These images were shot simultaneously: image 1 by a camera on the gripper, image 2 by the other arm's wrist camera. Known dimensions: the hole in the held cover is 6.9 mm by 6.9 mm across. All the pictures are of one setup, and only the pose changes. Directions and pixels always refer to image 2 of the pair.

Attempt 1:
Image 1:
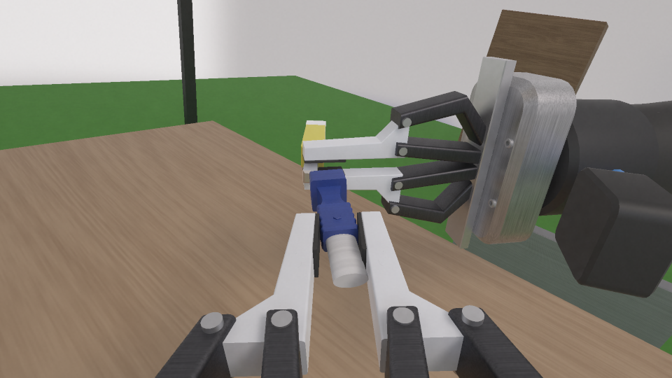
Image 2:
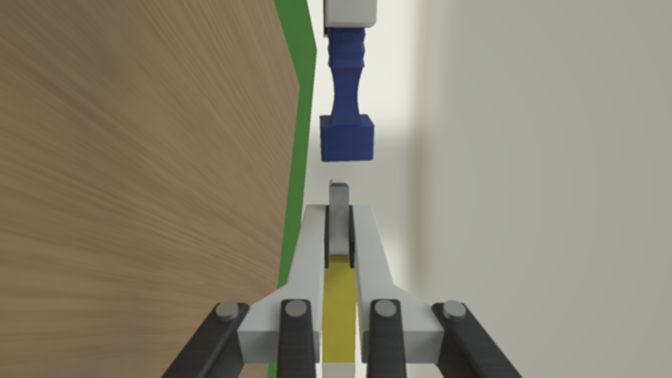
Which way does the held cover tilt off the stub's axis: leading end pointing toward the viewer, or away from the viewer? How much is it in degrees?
away, 7°
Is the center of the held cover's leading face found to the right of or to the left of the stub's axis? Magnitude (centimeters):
right, 0.2 cm
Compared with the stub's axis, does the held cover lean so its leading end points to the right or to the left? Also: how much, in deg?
right, 1°
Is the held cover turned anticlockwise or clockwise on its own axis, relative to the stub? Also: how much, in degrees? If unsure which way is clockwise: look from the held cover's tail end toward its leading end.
anticlockwise, 3°
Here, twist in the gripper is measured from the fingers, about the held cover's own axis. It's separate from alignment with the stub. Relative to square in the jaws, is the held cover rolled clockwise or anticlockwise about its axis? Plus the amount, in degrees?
0°
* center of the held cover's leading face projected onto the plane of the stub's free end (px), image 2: (345, 188)

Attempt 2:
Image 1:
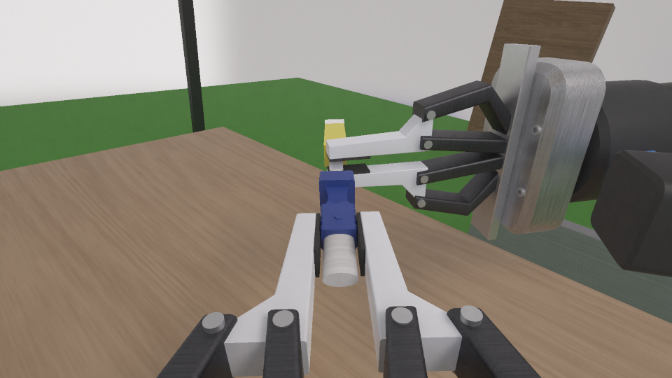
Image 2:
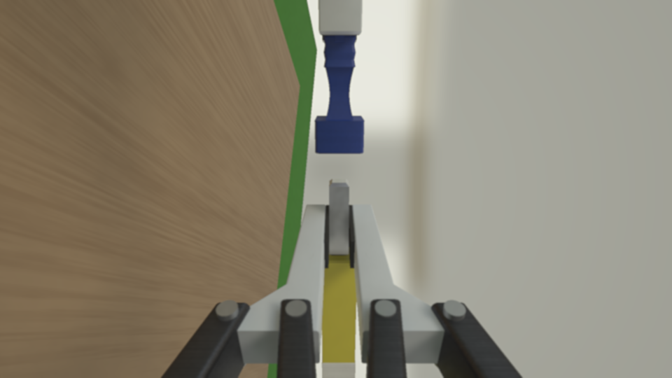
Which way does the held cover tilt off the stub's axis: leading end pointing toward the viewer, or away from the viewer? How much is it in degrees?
0°
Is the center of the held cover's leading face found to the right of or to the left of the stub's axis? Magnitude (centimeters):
0.0 cm
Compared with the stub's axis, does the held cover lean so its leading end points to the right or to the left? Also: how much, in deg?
0°
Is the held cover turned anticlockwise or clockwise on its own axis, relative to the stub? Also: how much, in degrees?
0°
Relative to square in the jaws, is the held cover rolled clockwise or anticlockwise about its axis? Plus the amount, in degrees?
0°
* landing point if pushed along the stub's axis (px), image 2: (339, 180)
